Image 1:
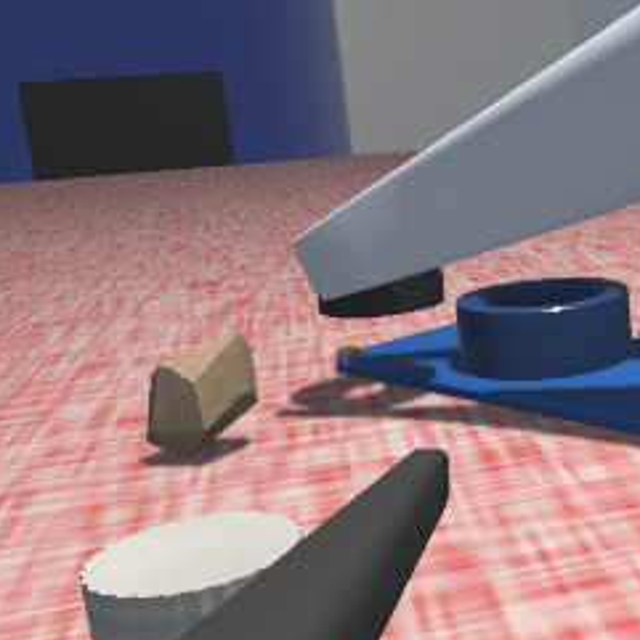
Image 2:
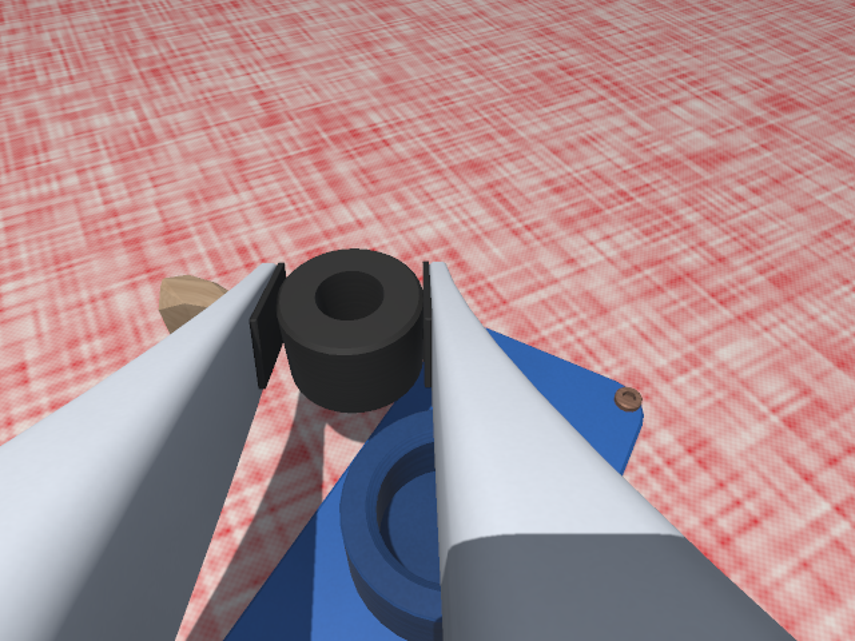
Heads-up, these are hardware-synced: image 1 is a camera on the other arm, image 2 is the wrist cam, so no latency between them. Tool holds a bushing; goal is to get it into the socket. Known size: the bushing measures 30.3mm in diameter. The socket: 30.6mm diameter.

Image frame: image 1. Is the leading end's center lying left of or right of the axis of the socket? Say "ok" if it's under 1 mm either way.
left

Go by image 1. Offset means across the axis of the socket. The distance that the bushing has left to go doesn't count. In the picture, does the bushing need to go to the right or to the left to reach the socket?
It needs to go to the right.

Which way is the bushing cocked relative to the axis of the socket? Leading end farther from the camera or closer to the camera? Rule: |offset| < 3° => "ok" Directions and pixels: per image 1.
ok
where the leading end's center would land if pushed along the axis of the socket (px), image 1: (384, 313)
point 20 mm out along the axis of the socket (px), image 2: (458, 449)
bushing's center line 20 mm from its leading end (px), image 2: (349, 297)
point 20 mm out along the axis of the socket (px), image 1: (535, 216)
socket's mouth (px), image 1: (542, 293)
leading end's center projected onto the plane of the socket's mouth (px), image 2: (357, 363)
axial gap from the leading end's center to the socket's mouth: 2.3 mm
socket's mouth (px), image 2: (453, 502)
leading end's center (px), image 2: (357, 357)
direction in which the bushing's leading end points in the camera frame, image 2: [-0.01, 0.67, 0.74]
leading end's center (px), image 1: (383, 304)

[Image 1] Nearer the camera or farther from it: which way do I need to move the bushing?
Farther from it.

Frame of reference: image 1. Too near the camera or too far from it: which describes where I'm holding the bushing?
Too near the camera.
